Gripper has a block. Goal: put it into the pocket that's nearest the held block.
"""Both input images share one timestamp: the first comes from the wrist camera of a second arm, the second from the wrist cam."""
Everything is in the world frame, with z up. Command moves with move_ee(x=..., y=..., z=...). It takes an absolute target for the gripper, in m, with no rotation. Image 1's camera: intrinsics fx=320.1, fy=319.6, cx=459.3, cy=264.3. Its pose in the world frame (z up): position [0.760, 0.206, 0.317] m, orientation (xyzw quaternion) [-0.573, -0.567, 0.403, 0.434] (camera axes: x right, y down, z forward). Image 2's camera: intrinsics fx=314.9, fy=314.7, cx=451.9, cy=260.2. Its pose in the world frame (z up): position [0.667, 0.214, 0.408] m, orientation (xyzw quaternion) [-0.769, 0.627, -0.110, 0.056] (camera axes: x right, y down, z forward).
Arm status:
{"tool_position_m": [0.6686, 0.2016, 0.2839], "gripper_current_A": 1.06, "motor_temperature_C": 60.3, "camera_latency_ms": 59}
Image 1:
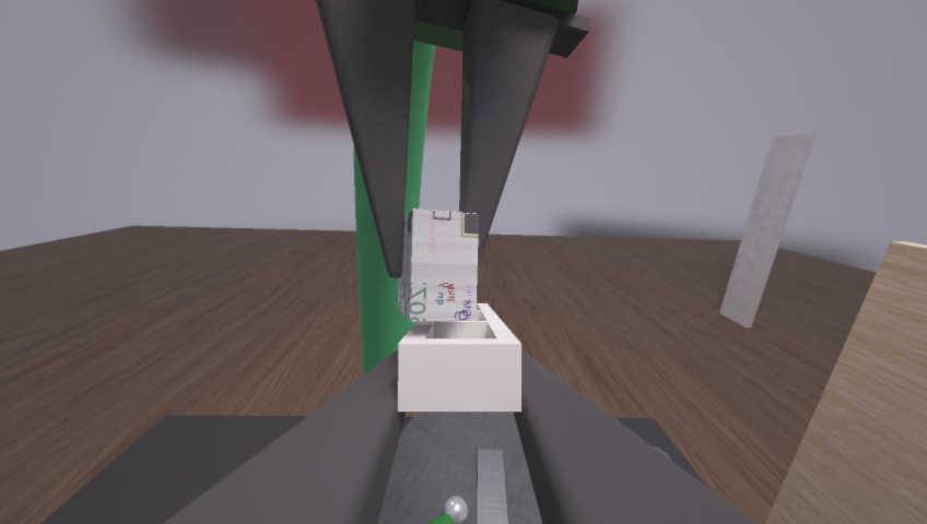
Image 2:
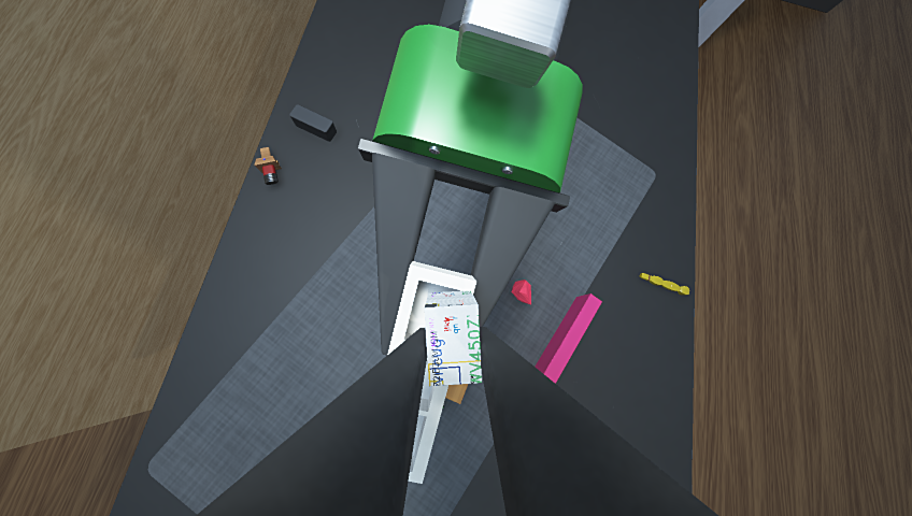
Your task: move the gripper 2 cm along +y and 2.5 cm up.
move_ee(x=0.6686, y=0.2216, z=0.3089)
